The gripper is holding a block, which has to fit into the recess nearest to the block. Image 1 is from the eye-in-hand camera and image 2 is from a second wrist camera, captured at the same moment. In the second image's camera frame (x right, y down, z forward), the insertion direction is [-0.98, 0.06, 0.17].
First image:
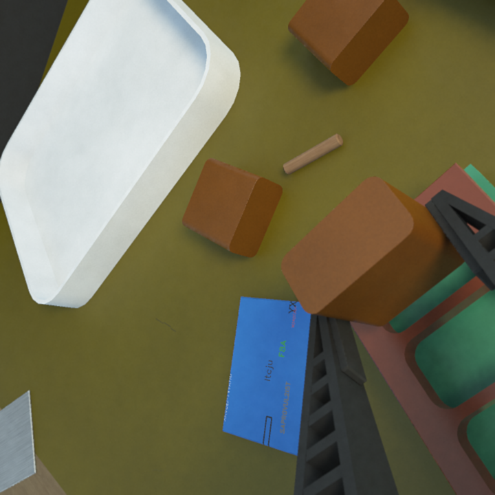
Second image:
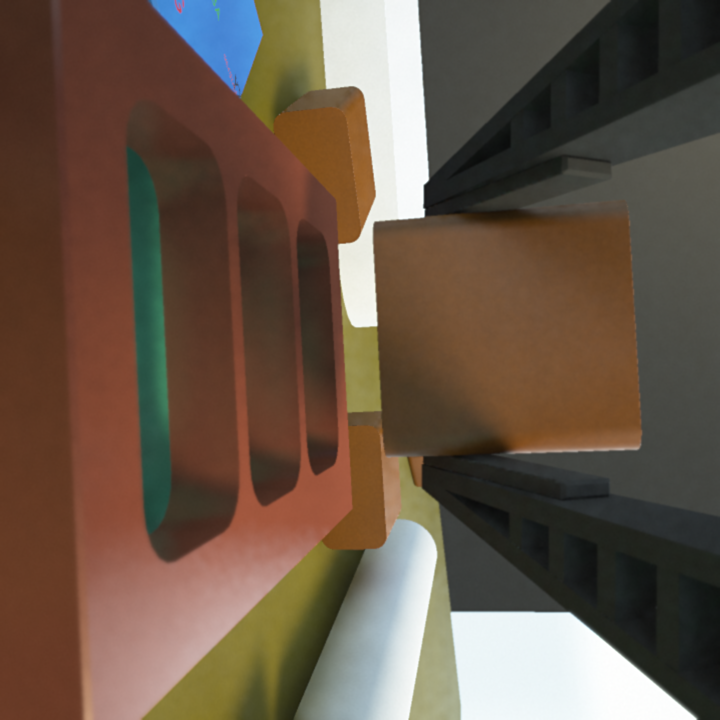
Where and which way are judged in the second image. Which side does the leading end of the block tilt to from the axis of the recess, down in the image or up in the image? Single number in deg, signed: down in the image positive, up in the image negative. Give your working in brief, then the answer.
Leading end at [386, 340]
30 mm back along its center line: [580, 329]
If it were straight, that would be at [580, 328]
The difference has a component of 0.4 px down in the image
At about 6.54 px/mm, that's 0.4 / 6.54 = 0.1 mm
Its rear end leans asin(0.1 / 30) = 0° that way
So: 0
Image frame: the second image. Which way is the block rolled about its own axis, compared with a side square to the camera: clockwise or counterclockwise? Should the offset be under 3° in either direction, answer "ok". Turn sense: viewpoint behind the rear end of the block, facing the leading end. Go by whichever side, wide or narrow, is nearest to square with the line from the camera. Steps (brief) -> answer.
Across its leading end, its midline runs from [380, 228] to [392, 453]
Square to the camera, that would run from [380, 227] to [392, 452]
So it's rolled about 2° clockwise
So: ok
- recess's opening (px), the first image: [419, 273]
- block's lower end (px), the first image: [403, 270]
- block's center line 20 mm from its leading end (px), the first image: [372, 258]
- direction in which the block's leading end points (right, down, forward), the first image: [0.65, 0.20, 0.73]
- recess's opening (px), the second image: [319, 347]
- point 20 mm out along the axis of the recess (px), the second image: [442, 340]
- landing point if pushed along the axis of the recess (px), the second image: [318, 344]
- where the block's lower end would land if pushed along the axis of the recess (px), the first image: [419, 276]
